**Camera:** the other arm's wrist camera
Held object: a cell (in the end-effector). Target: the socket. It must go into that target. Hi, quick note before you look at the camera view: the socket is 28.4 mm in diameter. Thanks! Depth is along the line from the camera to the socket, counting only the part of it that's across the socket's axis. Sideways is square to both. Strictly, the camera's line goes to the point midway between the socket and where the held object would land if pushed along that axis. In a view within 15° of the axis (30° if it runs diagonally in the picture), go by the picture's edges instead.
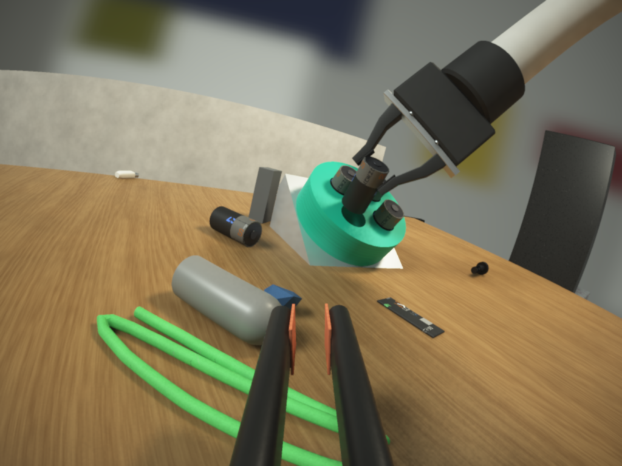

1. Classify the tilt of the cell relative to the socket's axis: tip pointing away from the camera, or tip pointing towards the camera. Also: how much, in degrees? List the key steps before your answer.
If it were straight, the cell would be seen about 57° from end-on
It's seen about 59° from end-on
Its tail end leans 59 - 57 = 2° away from the camera, so its tip points towards the camera
Answer: towards, 2°
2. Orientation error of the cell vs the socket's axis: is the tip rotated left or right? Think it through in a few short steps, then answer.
Tip at [353, 205]
50 mm back along its center line: [376, 164]
If it were straight, that would be at [382, 169]
The difference has a component of 7.4 px left
At about 1.12 px/mm, that's 7.4 / 1.12 = 6.6 mm
Its tail end leans asin(6.6 / 50) = 8° that way, so its tip points right
Answer: right
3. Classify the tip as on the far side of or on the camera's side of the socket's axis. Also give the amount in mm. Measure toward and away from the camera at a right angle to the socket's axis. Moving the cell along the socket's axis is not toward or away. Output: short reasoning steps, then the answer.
Tip at [353, 205], socket at [353, 215]
Gap along the axis ≈ 6.8 mm
Pushed straight in, it lands at [349, 209]
Its miss has a component of 2.1 px away from the camera
Scale that way ≈ 0.57 px/mm
Offset = 2.1 / 0.57 = 3.7 mm
Answer: far side, 3.7 mm
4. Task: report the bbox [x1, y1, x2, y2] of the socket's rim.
[341, 204, 365, 227]
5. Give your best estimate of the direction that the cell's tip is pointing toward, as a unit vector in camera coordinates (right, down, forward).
[-0.35, 0.70, 0.62]
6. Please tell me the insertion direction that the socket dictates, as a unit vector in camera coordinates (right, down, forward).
[-0.44, 0.61, 0.66]
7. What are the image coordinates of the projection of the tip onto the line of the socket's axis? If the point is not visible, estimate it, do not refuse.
[357, 211]
